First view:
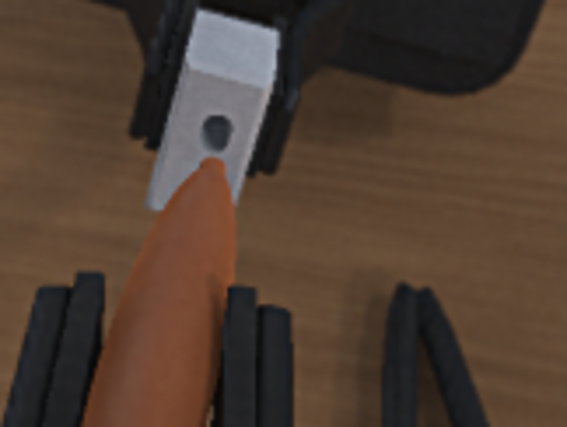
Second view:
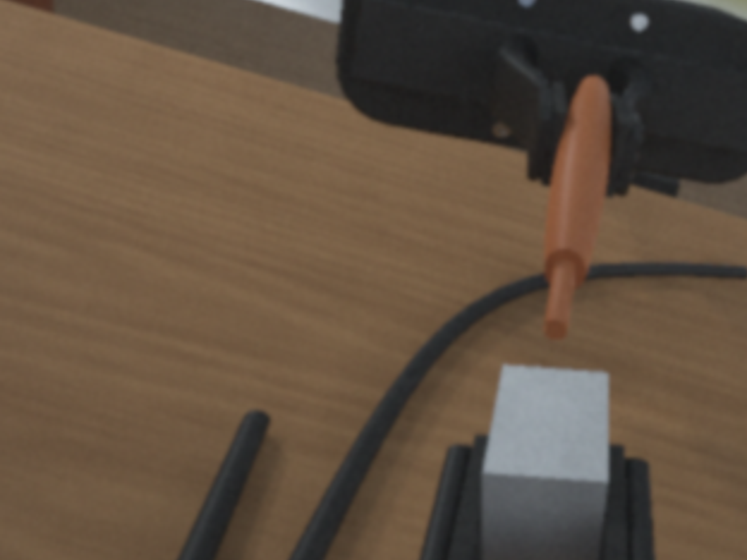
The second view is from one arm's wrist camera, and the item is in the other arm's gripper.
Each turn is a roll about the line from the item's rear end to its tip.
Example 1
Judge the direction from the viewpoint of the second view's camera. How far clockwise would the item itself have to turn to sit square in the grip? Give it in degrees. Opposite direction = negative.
+10
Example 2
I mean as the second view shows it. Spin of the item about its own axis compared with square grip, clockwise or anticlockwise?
anticlockwise
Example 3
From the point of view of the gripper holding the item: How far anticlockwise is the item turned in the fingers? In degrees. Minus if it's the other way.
-10
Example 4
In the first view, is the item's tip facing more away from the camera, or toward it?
away
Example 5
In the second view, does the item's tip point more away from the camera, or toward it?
toward
